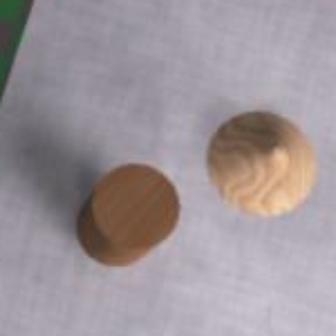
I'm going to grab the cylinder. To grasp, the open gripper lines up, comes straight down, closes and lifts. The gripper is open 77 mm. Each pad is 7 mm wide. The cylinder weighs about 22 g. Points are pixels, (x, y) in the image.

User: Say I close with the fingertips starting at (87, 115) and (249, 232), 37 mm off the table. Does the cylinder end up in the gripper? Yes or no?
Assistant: No
